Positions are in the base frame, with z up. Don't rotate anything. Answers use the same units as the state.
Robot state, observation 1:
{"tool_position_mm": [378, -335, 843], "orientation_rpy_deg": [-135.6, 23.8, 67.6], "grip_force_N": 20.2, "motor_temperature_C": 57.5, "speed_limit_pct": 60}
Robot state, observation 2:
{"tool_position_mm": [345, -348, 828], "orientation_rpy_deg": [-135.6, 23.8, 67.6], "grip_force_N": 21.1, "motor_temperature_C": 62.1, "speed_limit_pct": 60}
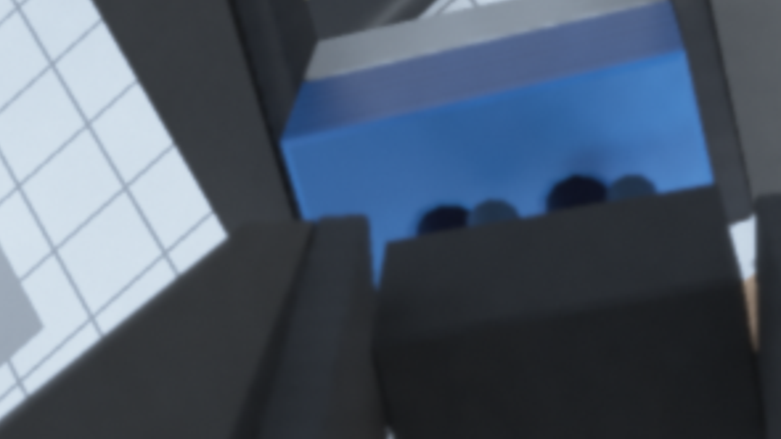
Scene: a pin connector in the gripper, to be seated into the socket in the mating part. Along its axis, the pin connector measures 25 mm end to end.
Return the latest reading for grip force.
21.1 N

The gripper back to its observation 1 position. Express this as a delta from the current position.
[33, 13, 15]
